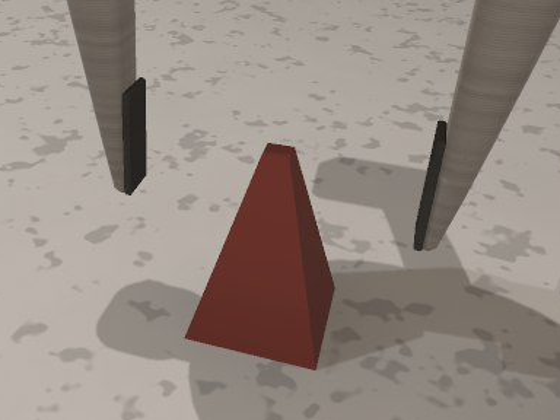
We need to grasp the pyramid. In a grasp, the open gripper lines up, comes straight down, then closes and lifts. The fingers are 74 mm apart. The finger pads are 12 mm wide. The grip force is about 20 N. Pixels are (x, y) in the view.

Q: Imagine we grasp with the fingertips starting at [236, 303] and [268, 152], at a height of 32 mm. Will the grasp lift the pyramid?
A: Yes
